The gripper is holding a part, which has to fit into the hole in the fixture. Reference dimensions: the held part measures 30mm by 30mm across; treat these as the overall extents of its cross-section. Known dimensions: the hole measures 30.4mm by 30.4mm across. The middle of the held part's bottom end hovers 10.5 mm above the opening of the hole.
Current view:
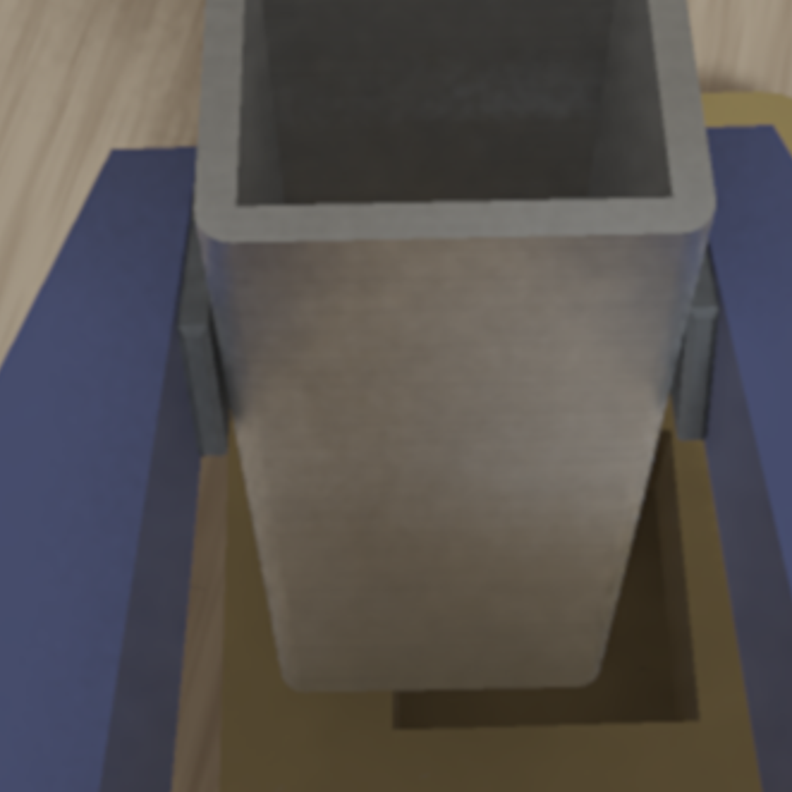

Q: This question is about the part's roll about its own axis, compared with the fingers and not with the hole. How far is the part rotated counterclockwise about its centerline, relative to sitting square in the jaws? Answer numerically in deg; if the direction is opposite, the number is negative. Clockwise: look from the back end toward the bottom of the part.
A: 0

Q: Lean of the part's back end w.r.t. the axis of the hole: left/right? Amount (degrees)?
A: 1° right

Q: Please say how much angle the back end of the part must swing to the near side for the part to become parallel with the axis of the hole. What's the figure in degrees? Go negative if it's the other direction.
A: 6

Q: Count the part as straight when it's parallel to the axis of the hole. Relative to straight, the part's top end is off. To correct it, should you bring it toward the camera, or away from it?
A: toward

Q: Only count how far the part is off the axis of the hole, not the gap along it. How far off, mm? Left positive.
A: 10.2 mm

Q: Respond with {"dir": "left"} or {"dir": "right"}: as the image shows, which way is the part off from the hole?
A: {"dir": "left"}

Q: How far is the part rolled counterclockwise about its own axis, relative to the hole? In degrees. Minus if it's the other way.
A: 0

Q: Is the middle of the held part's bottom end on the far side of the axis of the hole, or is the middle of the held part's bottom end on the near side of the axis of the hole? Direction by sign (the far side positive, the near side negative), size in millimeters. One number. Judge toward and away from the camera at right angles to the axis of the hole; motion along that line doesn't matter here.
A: 0.3
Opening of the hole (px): [537, 574]
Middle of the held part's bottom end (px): [436, 537]
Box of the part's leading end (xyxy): [280, 397, 601, 692]
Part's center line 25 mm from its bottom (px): [438, 425]
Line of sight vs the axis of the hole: 16°
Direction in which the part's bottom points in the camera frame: [0.01, 0.57, 0.82]
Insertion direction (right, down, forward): [0.04, 0.48, 0.88]
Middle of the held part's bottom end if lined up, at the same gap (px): [540, 544]
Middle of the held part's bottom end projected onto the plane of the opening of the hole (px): [438, 567]
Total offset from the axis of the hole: 10.2 mm
